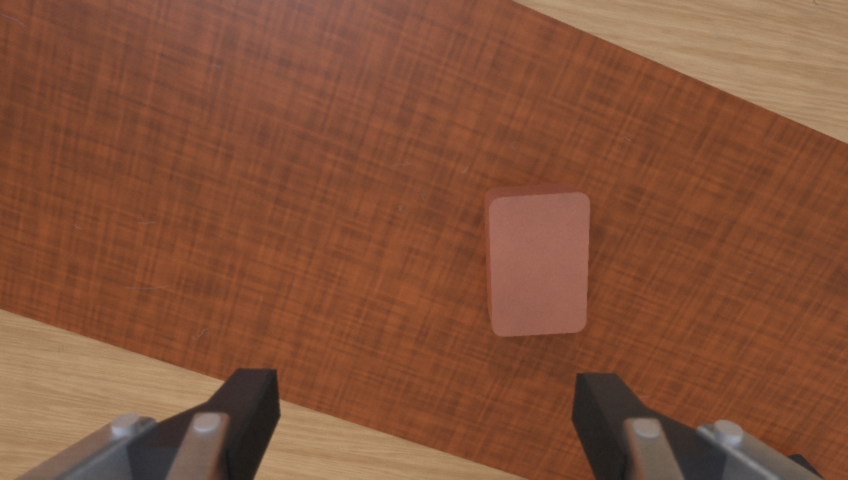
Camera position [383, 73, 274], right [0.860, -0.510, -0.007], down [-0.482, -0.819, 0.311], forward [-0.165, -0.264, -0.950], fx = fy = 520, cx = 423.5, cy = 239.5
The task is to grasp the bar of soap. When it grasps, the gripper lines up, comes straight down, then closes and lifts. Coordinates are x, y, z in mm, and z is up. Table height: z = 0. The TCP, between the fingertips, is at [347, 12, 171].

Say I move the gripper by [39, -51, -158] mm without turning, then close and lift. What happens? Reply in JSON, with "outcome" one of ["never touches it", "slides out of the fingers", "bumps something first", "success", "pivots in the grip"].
{"outcome": "success"}

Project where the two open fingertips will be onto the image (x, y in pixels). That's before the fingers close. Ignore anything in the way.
[474, 257] and [602, 258]

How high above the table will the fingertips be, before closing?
13 mm

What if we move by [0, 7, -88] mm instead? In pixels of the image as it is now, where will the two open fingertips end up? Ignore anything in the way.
[331, 246] and [505, 248]

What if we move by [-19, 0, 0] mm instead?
[215, 426] and [502, 430]

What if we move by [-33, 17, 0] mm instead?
[120, 399] and [412, 402]

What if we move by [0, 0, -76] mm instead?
[335, 271] and [518, 273]

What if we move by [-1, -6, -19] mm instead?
[307, 368] and [559, 371]

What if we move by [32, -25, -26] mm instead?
[449, 353] and [692, 356]
